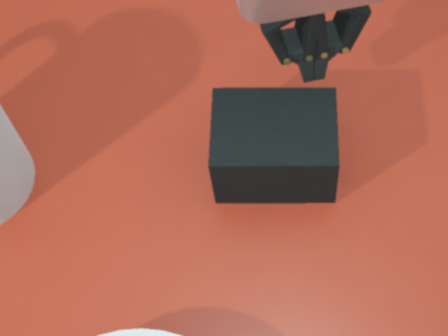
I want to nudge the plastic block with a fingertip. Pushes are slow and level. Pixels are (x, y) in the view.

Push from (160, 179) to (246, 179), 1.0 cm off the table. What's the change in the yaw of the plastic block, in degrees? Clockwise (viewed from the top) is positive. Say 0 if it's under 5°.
-21
